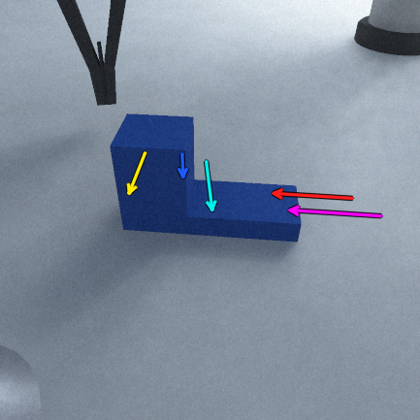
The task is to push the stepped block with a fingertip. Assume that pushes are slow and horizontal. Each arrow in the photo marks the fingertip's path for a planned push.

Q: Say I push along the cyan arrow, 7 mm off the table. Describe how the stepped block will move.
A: It slides, and turns clockwise by about 40° (seen from above).

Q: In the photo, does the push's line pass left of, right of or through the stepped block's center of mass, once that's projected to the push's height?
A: Right of it

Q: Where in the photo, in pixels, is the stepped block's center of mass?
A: (182, 184)

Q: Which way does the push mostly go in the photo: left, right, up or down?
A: down

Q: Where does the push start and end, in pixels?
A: From (206, 161) to (212, 209)
